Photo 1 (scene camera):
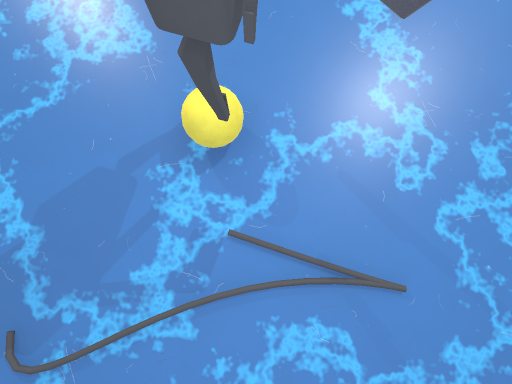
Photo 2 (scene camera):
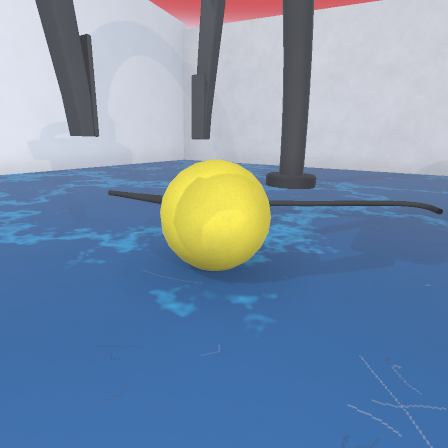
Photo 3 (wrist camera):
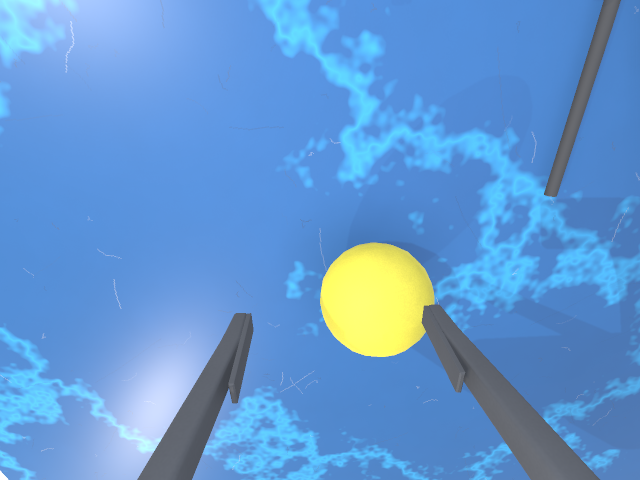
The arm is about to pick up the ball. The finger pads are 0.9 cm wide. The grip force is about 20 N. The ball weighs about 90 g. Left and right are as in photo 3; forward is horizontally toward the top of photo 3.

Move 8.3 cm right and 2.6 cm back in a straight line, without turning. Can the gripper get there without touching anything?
Yes.
